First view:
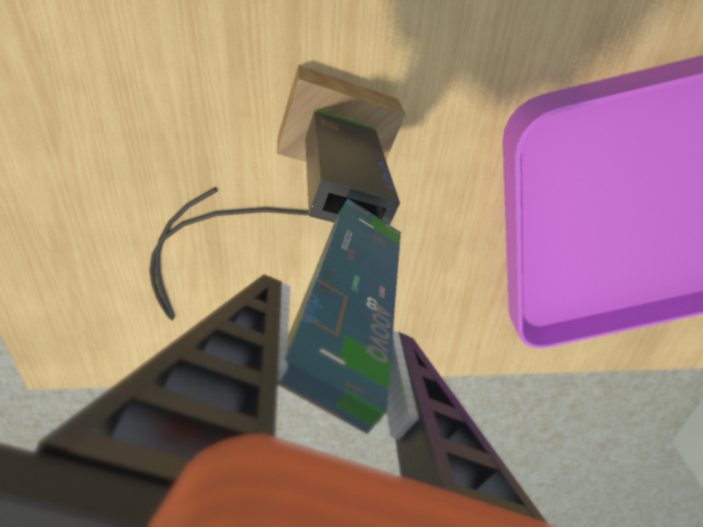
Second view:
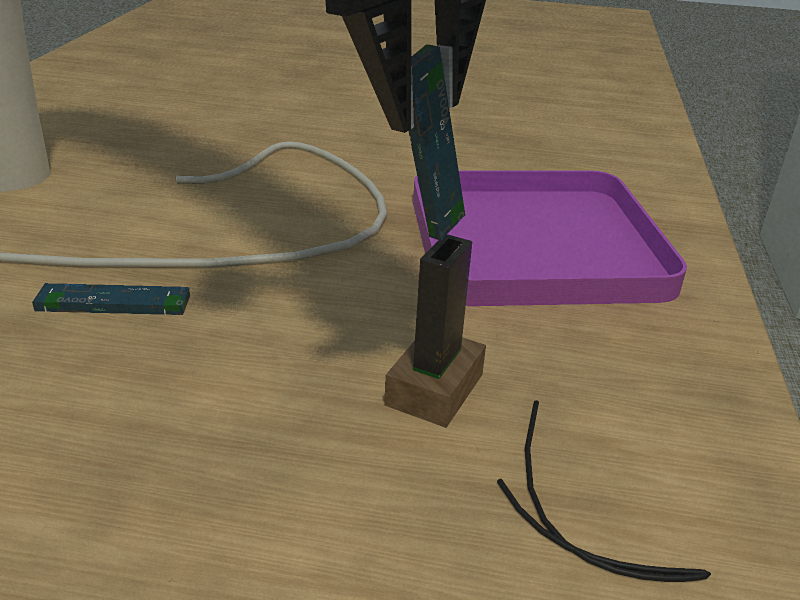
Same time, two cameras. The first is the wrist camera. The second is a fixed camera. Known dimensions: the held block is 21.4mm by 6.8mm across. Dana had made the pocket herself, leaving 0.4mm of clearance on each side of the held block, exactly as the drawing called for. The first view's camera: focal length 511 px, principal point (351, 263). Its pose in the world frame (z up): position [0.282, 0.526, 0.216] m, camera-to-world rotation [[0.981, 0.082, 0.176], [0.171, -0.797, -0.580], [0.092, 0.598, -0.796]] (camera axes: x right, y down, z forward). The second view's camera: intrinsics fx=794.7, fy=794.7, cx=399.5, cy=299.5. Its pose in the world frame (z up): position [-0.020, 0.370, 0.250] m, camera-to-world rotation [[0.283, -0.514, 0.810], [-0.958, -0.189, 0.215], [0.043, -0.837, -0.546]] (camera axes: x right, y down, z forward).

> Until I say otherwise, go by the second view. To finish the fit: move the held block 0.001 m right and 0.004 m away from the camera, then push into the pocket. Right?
No. That move goes the wrong way. Tilt the held block's back end 12° right and 12° away from the camera, pivoting on its leading end. Roll it 11° counterclockwise, as seen from its back end. Shift the held block 0.001 m right and 0.004 m towards the camera. Then slide it straight in.
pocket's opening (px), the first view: (354, 209)
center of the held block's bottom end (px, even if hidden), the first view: (369, 222)
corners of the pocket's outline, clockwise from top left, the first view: (328, 192), (387, 208), (379, 225), (321, 210)
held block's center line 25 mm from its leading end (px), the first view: (362, 252)
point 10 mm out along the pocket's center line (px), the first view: (357, 224)
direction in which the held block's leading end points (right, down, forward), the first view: [0.12, -0.43, 0.90]
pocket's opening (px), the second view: (446, 249)
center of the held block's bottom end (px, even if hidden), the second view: (447, 226)
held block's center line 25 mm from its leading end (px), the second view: (440, 185)
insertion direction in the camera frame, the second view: [-0.04, 0.84, 0.55]
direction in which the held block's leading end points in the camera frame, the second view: [0.18, 0.71, 0.68]
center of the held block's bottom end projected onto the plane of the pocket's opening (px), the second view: (446, 245)
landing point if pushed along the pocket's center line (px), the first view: (365, 207)
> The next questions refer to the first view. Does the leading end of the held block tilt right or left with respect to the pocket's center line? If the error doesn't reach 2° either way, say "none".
right
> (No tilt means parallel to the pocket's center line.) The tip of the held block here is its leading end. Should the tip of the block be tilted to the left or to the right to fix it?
The tip should be tilted to the left.
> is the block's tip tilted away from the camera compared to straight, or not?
yes
